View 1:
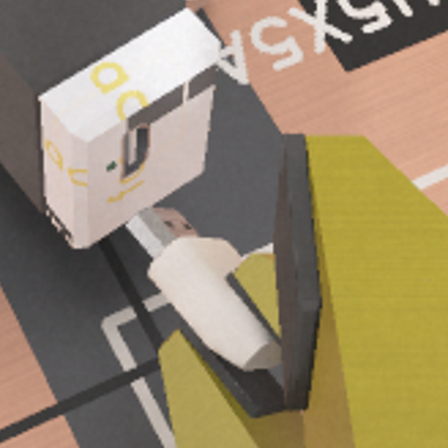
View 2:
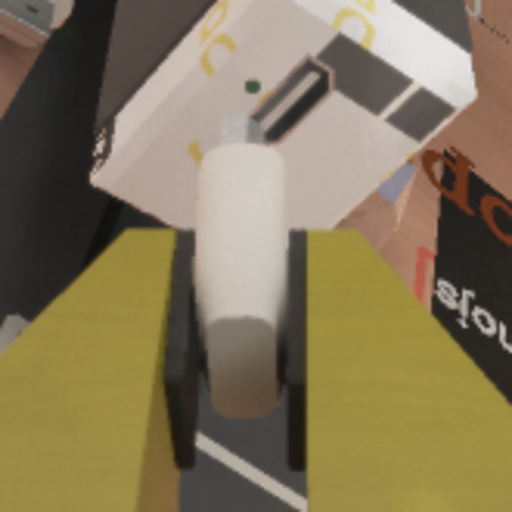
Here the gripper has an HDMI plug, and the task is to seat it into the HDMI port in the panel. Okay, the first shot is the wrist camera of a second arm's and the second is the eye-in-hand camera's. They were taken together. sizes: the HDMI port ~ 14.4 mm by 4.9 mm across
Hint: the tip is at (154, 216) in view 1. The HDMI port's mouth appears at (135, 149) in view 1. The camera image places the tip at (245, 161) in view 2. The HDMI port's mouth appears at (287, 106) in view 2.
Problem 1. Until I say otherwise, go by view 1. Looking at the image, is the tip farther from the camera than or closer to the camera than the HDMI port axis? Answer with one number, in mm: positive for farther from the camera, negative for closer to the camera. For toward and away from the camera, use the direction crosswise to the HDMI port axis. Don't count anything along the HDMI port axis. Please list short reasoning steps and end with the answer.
View 1: tip at (154, 216), HDMI port at (135, 149)
View 2: tip at (245, 161), HDMI port at (287, 106)
Let g be the gap along the axis, d the offset away from view 1's camera, and s the offset to the right in view 1
s ≈ -4.9 mm
In view 1 it looks 10.5 mm out along the axis: 0.92 g + 0.39 d = 10.5
In view 2 it looks 6.2 mm out along the axis: 0.63 g + 0.74 d + 0.24 s = 6.2
Solving: g = 11.2 mm, d = 0.4 mm
Answer: 0.4
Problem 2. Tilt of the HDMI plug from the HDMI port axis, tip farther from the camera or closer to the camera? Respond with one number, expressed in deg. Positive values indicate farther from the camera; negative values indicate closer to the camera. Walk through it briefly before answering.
Tip at (154, 216)
30 mm back along its center line: (268, 351)
If it were straight, that would be at (268, 352)
The difference has a component of 1.0 px closer to the camera
At about 1.5 px/mm, that's 1.0 / 1.5 = 0.7 mm
Its tail end leans asin(0.7 / 30) = 1° that way, so its tip points farther from the camera
Answer: 1
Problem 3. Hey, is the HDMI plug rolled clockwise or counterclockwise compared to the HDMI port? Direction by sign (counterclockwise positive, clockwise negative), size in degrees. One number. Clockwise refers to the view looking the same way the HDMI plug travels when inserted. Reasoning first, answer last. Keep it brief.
Across its tip, its midline runs from (145, 226) to (162, 207)
Matched to the HDMI port, that would run from (143, 223) to (164, 209)
So it's rolled about 38° counterclockwise
Answer: 38
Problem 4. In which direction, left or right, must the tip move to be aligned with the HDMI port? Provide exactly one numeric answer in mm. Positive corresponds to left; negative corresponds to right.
-4.9
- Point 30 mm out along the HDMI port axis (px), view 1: (246, 279)
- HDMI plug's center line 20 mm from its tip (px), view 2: (243, 288)
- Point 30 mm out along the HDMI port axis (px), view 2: (287, 289)
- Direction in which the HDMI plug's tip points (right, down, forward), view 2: [-0.03, -0.68, 0.74]
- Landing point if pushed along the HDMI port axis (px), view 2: (247, 99)
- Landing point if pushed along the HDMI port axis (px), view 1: (114, 169)
